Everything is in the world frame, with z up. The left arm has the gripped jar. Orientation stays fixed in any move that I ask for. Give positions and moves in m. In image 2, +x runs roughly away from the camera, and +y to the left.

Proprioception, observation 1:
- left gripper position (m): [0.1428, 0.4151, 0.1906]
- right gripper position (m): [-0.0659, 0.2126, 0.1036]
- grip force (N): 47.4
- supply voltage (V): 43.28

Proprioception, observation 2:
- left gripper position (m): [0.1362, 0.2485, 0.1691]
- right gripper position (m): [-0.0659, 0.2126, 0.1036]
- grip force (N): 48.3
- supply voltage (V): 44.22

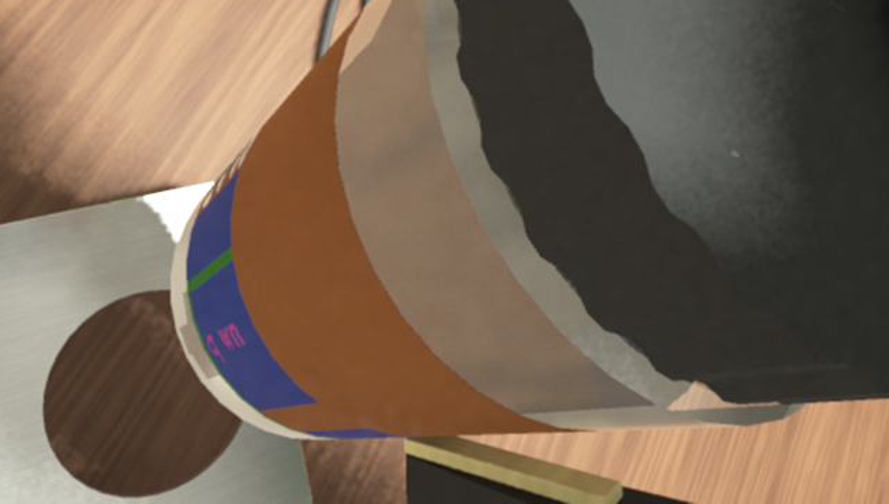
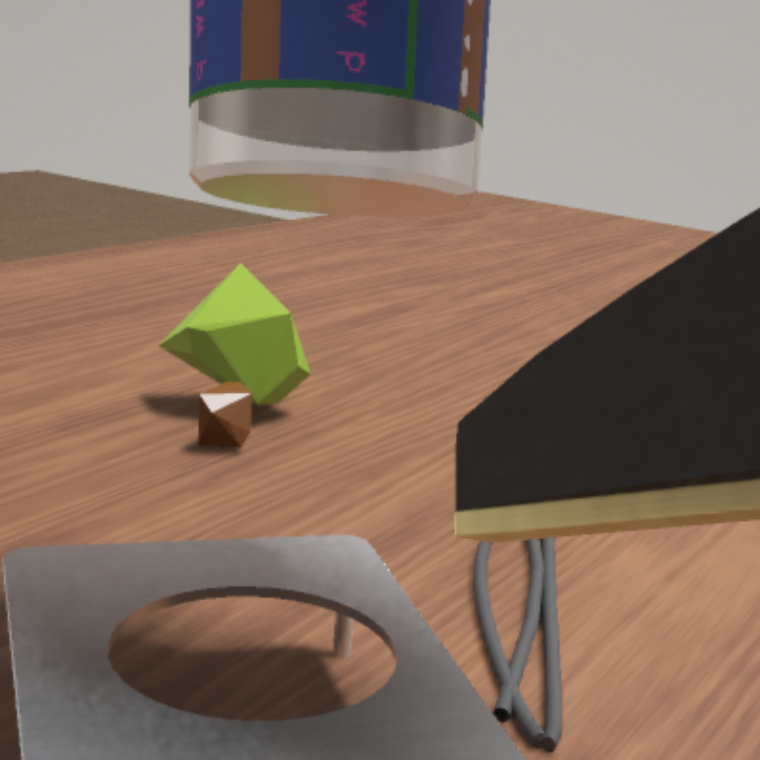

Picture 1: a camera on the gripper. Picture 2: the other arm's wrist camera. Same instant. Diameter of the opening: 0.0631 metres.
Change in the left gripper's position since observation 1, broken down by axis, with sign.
[-0.0066, -0.1666, -0.0215]
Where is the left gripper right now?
[0.1362, 0.2485, 0.1691]
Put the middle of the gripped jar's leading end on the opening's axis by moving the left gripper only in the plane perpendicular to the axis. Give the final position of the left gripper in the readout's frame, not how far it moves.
[0.0962, 0.2572, 0.1691]
